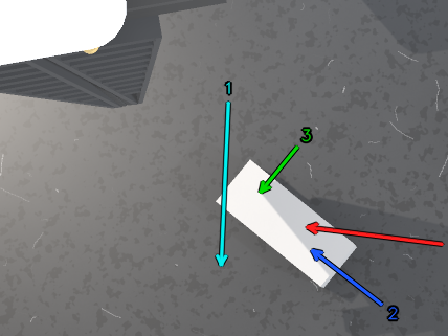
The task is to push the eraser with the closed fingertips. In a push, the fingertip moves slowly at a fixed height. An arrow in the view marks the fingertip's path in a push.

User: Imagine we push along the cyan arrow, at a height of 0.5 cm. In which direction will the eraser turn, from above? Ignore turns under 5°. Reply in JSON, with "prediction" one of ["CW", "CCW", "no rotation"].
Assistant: {"prediction": "CCW"}
